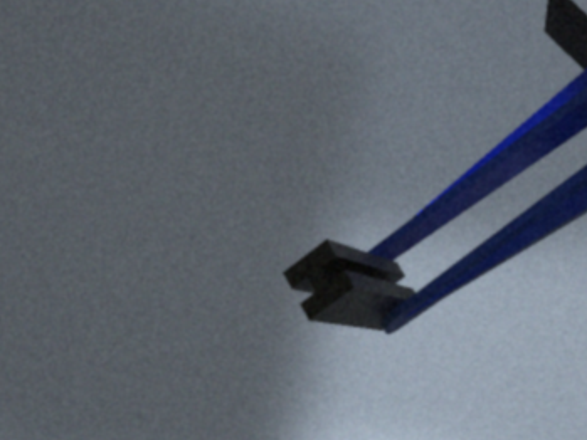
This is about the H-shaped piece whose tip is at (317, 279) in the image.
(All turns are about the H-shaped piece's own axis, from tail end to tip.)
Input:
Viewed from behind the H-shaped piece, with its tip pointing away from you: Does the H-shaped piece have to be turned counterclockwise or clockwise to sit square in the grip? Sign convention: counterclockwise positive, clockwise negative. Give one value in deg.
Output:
-8
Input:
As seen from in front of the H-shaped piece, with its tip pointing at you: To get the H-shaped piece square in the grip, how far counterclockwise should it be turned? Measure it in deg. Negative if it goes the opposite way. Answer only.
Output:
8
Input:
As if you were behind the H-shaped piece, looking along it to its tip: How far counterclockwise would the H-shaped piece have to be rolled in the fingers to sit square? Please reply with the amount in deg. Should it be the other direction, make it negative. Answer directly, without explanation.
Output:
-8
